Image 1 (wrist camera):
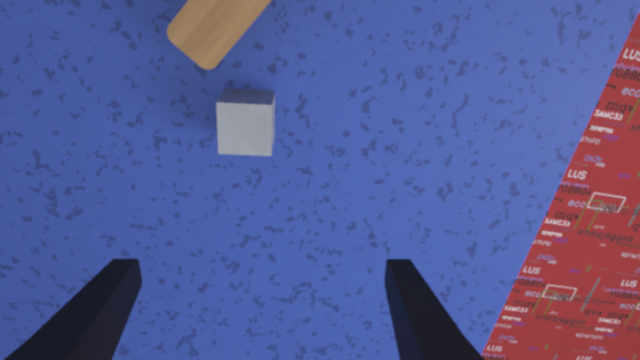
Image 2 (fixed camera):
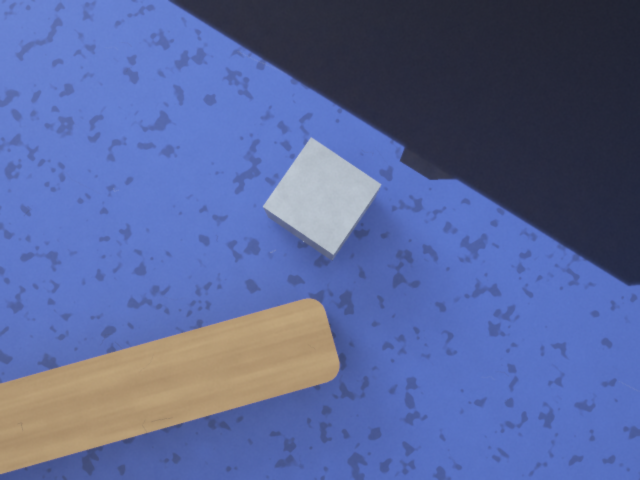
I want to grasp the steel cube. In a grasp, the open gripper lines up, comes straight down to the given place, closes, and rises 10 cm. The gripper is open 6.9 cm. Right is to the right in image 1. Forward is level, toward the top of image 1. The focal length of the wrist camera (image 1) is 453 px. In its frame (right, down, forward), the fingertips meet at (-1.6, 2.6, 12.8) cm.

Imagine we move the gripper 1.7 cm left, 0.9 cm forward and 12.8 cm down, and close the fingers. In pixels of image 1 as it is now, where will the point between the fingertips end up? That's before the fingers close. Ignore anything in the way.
(248, 107)

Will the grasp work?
Yes.

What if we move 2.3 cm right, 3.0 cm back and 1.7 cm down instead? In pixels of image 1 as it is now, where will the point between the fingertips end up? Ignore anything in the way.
(339, 308)

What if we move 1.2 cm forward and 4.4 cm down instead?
(271, 167)

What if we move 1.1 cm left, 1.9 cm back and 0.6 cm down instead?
(232, 309)

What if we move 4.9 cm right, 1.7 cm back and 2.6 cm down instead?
(411, 261)
